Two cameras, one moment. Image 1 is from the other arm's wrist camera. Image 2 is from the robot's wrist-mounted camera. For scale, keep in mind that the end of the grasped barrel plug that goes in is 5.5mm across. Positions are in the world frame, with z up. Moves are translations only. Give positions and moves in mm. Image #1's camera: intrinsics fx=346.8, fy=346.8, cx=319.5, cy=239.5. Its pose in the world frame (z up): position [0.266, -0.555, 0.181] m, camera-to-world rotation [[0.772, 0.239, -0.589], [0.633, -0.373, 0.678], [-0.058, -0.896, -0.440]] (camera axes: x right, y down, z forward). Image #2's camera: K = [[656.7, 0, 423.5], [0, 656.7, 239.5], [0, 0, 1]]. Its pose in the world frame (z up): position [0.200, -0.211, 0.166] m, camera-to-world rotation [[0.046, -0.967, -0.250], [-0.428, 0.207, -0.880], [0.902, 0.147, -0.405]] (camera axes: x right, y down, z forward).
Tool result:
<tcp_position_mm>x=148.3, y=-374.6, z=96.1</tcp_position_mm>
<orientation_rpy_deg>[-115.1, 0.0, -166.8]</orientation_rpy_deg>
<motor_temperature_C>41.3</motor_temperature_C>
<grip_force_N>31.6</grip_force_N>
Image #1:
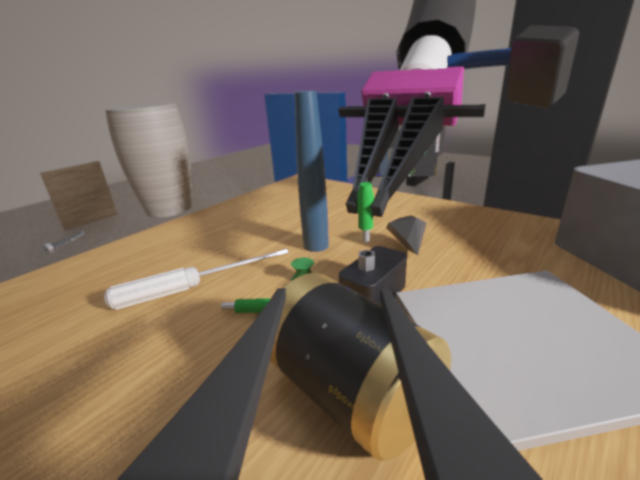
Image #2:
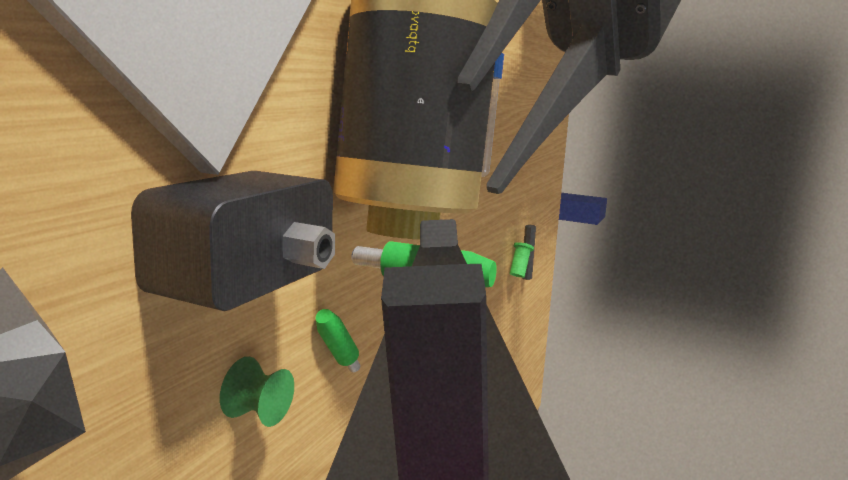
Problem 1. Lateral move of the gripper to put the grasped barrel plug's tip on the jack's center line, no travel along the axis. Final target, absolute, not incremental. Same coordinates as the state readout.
x=148.8, y=-374.3, z=96.1

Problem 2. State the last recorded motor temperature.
41.3 C
